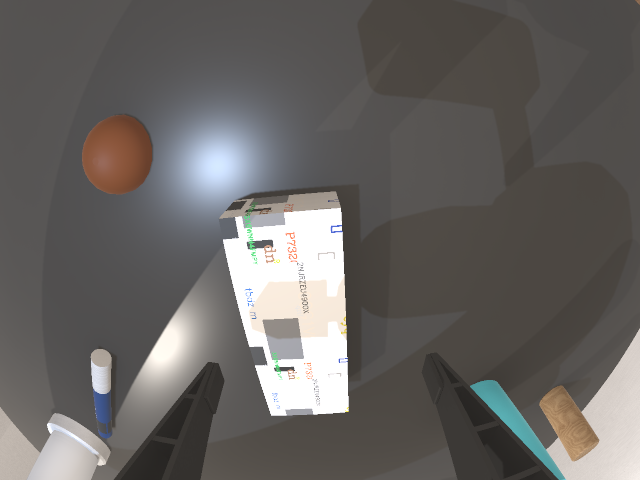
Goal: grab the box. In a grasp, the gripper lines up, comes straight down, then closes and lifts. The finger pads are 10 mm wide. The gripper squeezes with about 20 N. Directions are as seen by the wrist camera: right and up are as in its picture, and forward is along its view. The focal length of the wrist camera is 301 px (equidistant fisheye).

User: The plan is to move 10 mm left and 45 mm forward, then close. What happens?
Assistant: It's held firmly, and lifts cleanly.

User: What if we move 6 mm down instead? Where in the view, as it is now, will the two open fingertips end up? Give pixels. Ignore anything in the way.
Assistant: (223, 384) and (422, 376)

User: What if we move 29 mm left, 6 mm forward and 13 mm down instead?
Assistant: (165, 384) and (343, 390)
